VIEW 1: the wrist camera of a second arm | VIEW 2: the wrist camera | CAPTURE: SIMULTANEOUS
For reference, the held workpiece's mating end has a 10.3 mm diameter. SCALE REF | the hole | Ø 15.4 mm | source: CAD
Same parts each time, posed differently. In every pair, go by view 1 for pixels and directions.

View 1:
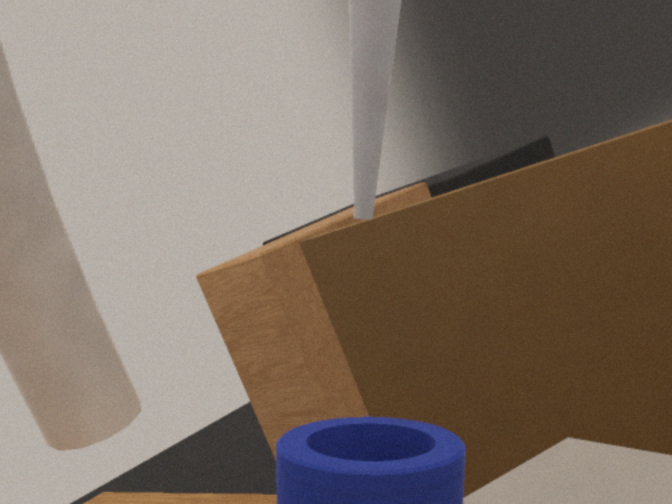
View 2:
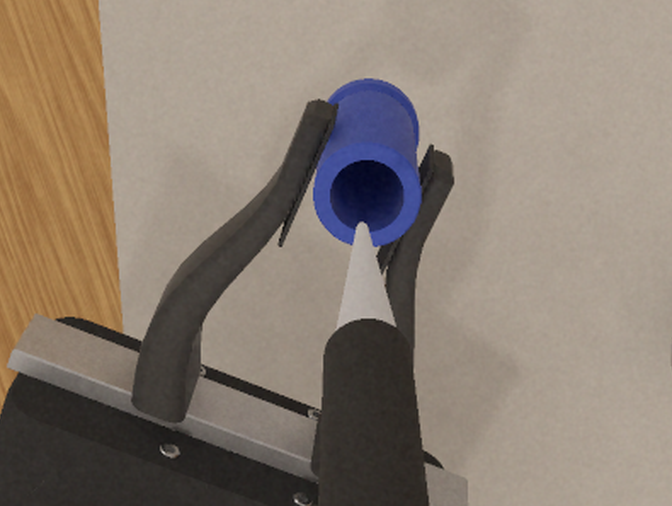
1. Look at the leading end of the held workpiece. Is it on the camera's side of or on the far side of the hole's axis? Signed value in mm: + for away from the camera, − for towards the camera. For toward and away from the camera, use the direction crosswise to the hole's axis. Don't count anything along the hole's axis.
+1.0
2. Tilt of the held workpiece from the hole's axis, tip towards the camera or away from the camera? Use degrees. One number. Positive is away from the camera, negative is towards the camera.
+1.9
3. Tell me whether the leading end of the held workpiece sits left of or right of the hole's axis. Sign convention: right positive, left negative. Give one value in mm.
-1.2
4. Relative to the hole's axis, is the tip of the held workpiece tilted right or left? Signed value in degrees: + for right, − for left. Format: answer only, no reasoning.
-2.4

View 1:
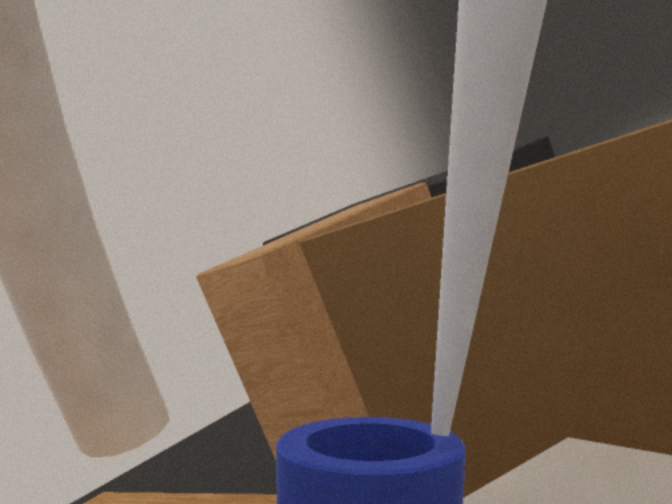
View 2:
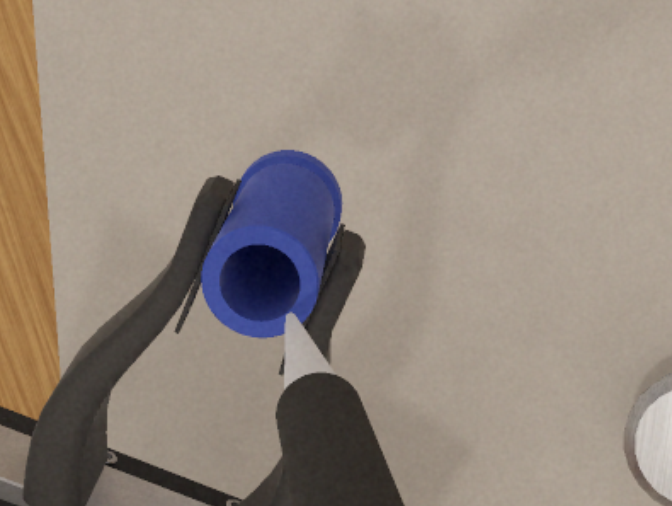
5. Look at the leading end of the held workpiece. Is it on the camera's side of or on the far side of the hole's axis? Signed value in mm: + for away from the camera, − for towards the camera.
-3.1
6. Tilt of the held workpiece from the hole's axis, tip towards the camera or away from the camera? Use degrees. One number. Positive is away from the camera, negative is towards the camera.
-8.3
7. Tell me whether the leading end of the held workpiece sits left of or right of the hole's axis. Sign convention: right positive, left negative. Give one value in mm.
+8.0
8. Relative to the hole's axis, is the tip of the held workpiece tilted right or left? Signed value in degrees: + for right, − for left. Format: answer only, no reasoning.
-6.6

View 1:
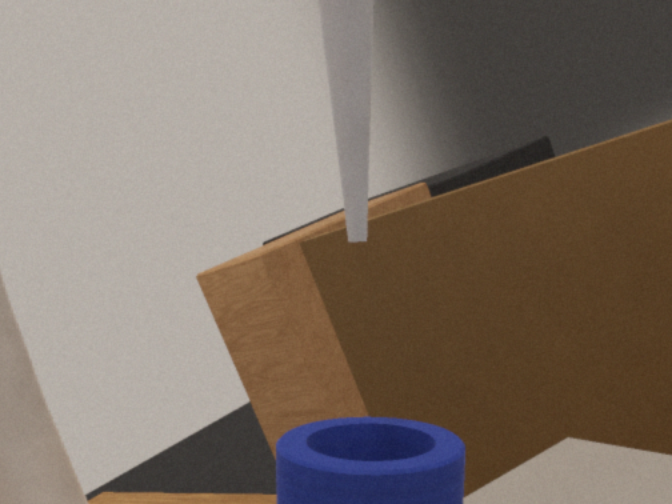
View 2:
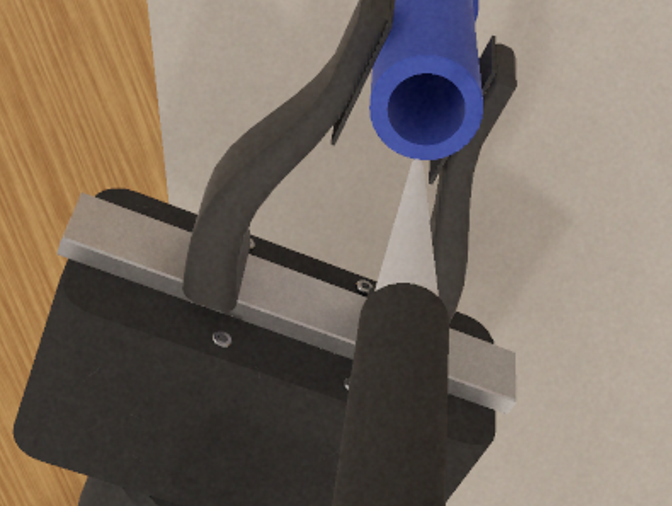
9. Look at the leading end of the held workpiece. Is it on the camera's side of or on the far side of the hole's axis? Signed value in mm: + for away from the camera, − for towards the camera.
-0.3
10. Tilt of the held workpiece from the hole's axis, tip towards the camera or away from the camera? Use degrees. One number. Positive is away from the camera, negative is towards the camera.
-3.0
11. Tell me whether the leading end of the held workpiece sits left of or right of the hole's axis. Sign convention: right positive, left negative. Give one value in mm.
-1.8
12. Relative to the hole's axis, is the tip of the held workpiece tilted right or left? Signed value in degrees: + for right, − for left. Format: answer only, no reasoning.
+3.5
